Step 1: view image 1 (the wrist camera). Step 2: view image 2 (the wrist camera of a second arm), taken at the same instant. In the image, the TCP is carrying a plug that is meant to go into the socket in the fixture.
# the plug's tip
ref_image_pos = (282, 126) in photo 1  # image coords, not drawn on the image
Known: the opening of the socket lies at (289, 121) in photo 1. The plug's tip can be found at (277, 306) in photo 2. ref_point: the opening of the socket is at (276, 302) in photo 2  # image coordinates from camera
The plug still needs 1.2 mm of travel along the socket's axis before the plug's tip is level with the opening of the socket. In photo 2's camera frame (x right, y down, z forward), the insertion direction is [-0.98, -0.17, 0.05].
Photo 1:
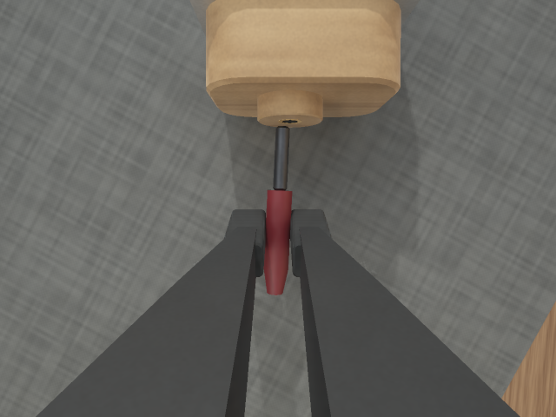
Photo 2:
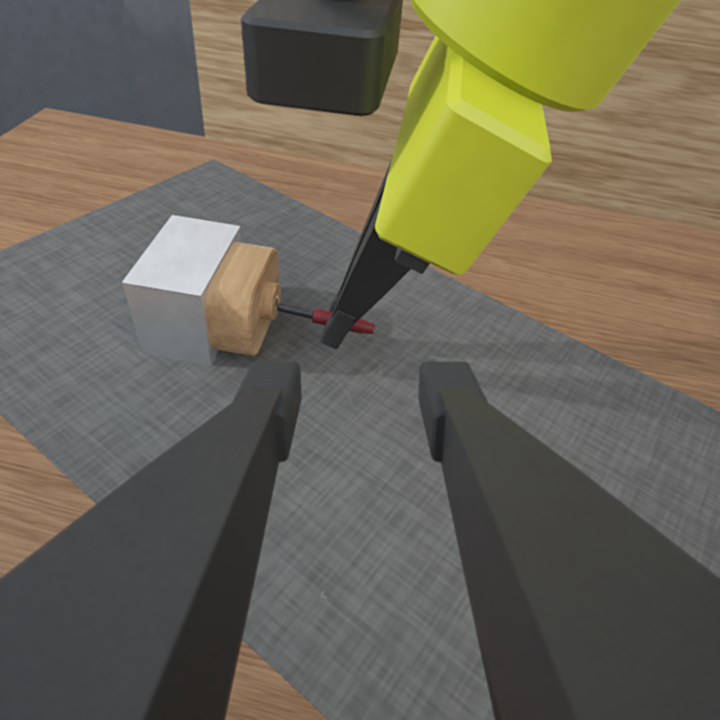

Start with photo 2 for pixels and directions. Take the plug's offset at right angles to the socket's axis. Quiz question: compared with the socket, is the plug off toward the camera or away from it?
Toward it
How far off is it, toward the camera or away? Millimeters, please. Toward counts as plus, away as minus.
+0.8 mm
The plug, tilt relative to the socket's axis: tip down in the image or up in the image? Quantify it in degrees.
4° up
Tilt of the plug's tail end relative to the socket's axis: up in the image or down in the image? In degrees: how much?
4° down
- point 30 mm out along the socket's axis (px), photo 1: (289, 229)
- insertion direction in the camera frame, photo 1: [0.00, -1.00, -0.02]
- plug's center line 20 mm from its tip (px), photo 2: (318, 316)
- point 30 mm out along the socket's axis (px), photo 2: (337, 312)
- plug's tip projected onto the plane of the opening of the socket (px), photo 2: (275, 306)
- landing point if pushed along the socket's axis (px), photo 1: (282, 122)
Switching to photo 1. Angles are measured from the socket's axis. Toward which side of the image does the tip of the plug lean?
Right
